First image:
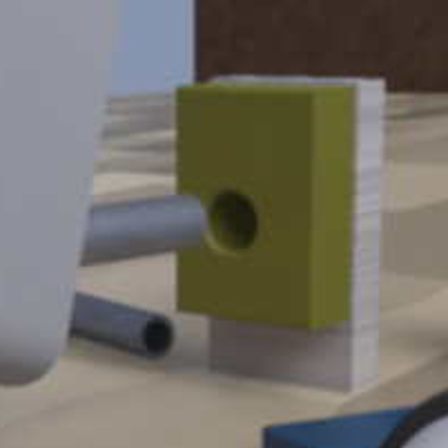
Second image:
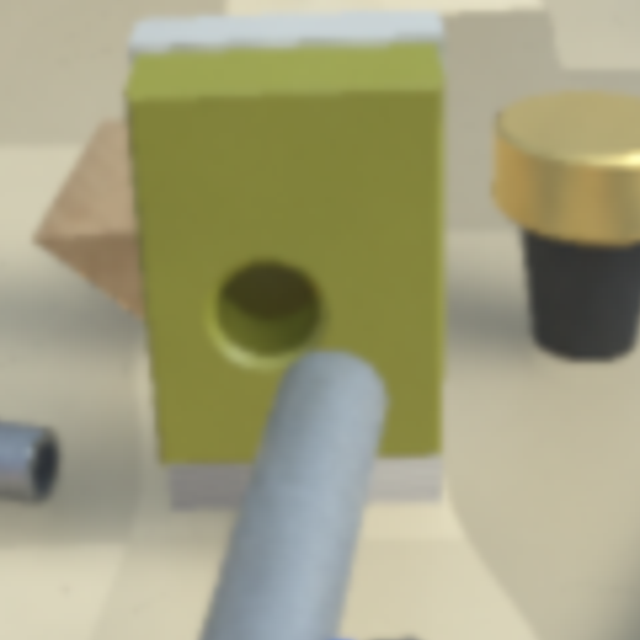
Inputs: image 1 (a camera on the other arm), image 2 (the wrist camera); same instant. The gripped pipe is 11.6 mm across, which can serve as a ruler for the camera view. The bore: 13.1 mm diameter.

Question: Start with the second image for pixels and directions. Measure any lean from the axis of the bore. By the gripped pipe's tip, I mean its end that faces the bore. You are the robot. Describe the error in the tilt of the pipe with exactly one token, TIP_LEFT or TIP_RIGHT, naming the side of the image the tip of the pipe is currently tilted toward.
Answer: TIP_RIGHT

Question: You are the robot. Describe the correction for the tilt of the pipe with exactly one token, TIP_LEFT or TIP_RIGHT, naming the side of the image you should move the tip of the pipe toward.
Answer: TIP_LEFT

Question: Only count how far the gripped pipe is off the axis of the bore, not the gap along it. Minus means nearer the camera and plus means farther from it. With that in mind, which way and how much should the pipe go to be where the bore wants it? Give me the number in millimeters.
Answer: +4 mm

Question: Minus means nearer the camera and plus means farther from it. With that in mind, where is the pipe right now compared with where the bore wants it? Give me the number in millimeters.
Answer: -4 mm
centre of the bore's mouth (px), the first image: (229, 222)
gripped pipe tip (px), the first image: (186, 221)
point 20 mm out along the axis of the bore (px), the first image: (177, 232)
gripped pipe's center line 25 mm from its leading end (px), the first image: (97, 234)
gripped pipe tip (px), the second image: (331, 398)
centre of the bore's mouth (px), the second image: (267, 315)
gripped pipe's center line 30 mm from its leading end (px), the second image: (288, 564)
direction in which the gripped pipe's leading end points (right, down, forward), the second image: [0.12, -0.56, 0.82]
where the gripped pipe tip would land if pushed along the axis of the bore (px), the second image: (329, 285)
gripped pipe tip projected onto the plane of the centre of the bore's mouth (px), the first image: (259, 207)

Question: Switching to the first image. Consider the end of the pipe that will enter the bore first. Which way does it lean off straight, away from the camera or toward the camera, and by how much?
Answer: Toward the camera, 8.0°

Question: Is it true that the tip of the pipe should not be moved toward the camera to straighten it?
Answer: Yes

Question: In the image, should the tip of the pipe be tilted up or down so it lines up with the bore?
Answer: up

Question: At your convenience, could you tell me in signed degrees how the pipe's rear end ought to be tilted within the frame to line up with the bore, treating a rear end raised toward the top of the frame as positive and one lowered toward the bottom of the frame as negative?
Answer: -1.7°
